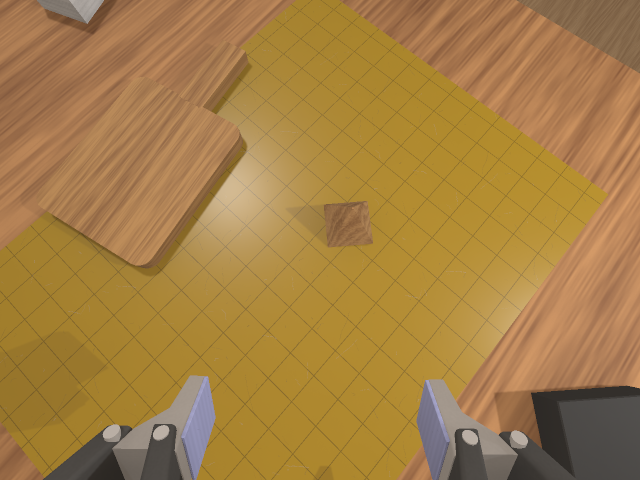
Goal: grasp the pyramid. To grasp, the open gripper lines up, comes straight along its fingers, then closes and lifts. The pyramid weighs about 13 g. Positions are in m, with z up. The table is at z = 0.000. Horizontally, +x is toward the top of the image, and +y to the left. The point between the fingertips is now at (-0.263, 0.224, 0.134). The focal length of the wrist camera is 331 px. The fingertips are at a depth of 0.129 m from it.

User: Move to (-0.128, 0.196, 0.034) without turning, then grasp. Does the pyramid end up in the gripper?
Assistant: No.

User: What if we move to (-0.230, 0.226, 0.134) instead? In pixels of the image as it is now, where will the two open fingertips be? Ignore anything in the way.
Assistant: (215, 311) and (411, 314)

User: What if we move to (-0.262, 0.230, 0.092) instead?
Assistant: (227, 378) and (384, 380)
